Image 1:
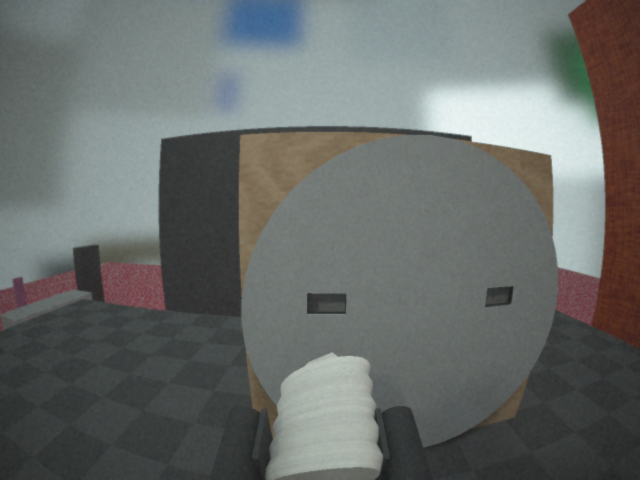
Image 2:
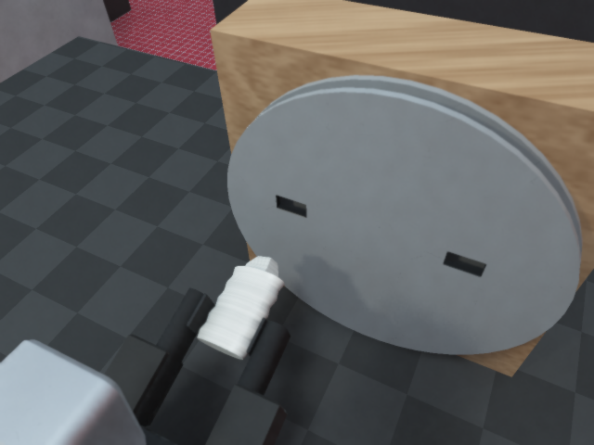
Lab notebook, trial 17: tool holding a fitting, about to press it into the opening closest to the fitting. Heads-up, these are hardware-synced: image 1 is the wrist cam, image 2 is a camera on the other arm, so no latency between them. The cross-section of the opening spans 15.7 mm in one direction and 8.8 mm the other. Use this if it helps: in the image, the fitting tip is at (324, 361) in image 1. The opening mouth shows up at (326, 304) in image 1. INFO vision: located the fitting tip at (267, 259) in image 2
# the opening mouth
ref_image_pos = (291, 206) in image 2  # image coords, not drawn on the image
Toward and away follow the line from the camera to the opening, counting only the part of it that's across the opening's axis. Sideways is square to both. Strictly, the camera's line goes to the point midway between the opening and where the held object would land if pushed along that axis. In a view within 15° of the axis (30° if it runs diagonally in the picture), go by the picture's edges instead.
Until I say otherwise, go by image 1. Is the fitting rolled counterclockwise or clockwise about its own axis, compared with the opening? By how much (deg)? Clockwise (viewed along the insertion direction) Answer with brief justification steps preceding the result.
Across its tip, its midline runs from (312, 366) to (336, 356)
Matched to the opening, that would run from (310, 361) to (337, 361)
So it's rolled about 31° counterclockwise
Final answer: Counterclockwise, 31 degrees
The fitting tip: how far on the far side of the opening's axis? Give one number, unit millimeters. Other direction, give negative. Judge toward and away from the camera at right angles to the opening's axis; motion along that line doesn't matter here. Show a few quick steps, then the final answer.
Image 1: tip at (324, 361), opening at (326, 304)
Image 2: tip at (267, 259), opening at (291, 206)
Let g be the gap along the axis, d the offset away from image 1's camera, and s the offset to the right in image 1
s ≈ -0.9 mm
In image 1 it looks 20.4 mm out along the axis: 0.31 g + 0.95 d + 0.01 s = 20.4
In image 2 it looks 26.9 mm out along the axis: 0.79 g + 0.55 d - 0.26 s = 26.9
Solving: g = 24.3 mm, d = 13.5 mm
Final answer: 13.5
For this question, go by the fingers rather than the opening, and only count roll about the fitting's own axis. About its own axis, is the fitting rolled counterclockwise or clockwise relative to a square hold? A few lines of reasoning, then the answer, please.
Across its tip, its midline runs from (312, 366) to (336, 356)
Square in the fingers, that would run from (310, 361) to (337, 361)
So it's rolled about 31° counterclockwise
Final answer: Counterclockwise
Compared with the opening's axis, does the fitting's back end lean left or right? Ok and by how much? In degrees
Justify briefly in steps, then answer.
Tip at (324, 361)
30 mm back along its center line: (321, 434)
If it were straight, that would be at (323, 416)
The difference has a component of 2.1 px left
At about 3.84 px/mm, that's 2.1 / 3.84 = 0.5 mm
Its back end leans asin(0.5 / 30) = 1° that way, so its tip points right
Final answer: Left, 1 degree
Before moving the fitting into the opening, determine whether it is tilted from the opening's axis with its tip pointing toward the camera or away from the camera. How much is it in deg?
Toward, 14 degrees
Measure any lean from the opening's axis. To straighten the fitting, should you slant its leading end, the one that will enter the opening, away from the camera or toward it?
away
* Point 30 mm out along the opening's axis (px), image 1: (327, 333)
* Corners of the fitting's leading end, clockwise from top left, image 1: (308, 361), (332, 352), (339, 361), (316, 370)
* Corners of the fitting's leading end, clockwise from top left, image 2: (258, 256), (270, 257), (277, 263), (264, 261)
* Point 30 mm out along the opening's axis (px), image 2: (260, 251)
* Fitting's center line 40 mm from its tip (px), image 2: (225, 337)
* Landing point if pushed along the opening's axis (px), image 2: (290, 225)
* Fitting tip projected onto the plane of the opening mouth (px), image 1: (324, 334)
